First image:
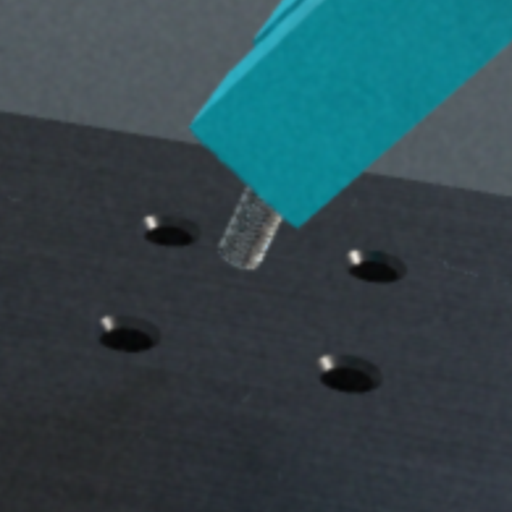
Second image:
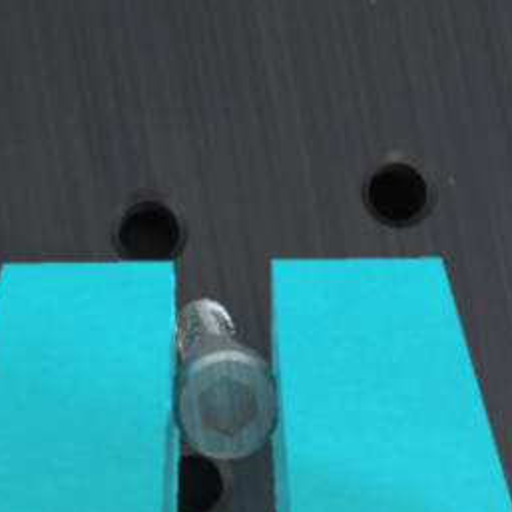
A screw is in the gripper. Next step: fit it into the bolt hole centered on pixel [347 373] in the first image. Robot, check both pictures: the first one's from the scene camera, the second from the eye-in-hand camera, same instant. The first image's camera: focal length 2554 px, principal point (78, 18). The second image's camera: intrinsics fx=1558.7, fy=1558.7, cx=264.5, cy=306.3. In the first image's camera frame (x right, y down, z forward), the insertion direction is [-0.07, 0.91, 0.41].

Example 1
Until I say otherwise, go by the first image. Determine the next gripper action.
Tilt the screw's rear end 16° left and 5° farther from the camera, pivoting on its tip. Shift the screw 13.6 mm right and 3.8 mm closer to the camera. Then push it straight in.
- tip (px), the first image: (238, 256)
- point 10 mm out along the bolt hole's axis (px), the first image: (358, 296)
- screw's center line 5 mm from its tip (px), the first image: (254, 221)
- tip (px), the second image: (202, 326)
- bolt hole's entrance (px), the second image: (193, 485)
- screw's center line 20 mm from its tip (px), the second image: (216, 372)
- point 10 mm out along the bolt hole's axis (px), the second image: (199, 484)
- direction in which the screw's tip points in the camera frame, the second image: [-0.10, -0.17, 0.98]
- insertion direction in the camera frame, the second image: [-0.10, 0.12, 0.99]
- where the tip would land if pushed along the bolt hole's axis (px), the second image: (195, 338)
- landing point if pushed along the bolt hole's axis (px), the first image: (229, 339)
